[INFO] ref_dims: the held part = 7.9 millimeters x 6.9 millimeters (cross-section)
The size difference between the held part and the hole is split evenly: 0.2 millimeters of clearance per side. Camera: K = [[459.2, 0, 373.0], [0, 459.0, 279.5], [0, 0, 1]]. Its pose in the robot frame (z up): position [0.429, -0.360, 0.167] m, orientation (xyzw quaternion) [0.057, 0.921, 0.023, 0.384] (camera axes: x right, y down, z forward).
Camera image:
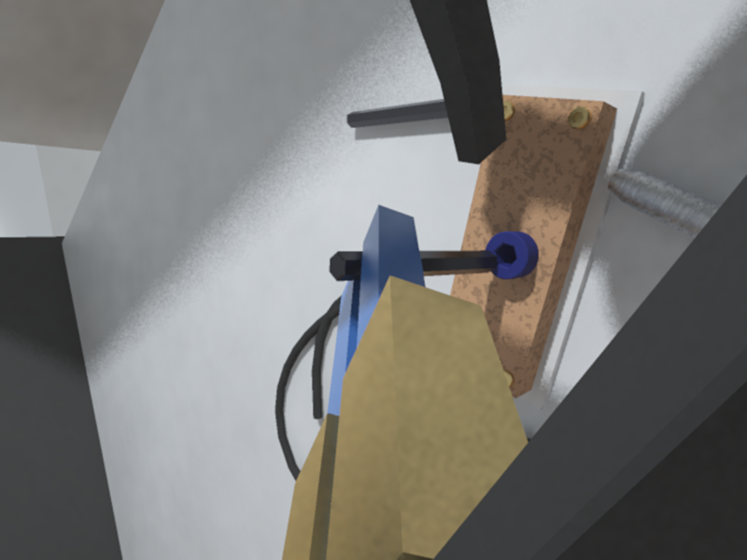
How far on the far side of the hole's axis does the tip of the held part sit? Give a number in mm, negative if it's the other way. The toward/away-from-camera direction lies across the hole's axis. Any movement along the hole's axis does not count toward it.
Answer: 6

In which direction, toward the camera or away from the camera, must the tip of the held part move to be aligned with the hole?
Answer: Toward

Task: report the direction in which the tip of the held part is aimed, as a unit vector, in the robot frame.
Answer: [-0.09, 0.05, -1.00]

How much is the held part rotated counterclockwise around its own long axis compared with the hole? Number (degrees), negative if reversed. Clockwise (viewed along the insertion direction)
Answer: -18

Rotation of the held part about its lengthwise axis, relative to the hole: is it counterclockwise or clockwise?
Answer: Clockwise

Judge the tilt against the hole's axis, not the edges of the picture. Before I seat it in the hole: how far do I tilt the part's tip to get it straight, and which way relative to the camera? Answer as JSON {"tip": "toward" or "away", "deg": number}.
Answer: {"tip": "away", "deg": 5}

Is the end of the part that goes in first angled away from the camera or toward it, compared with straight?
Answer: toward

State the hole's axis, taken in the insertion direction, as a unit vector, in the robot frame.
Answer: [0.00, 0.00, -1.00]

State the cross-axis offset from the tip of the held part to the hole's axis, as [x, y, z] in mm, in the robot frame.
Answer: [-6.1, -1.3, 0.0]

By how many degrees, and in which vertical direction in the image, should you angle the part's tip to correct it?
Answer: 3° up

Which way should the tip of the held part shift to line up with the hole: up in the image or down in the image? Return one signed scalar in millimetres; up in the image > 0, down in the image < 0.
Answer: 1

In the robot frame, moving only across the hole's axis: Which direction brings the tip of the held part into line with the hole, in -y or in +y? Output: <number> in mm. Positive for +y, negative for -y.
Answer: -1
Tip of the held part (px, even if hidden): (489, 261)
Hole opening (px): (505, 255)
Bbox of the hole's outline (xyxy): [494, 244, 515, 267]
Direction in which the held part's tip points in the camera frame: [0.77, -0.04, 0.64]
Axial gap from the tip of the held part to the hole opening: 0 mm
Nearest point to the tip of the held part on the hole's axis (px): (504, 255)
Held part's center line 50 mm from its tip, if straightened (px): (393, 272)
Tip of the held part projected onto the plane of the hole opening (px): (490, 261)
